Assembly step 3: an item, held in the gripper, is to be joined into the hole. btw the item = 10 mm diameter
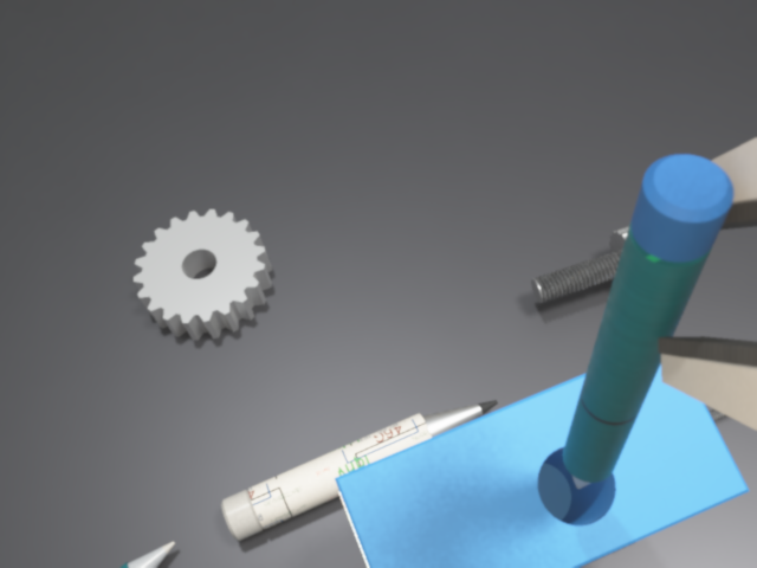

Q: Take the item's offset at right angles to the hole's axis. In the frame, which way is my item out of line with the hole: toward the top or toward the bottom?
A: bottom
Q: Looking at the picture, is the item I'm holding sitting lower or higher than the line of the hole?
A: lower
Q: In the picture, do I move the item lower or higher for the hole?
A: Move it higher in the picture.
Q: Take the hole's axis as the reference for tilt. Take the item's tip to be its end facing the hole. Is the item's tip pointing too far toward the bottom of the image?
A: Yes
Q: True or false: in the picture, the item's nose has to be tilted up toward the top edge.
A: True
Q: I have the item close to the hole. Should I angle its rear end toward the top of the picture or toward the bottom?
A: Bottom
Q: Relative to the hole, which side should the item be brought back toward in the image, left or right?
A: Right
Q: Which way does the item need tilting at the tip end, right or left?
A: Left
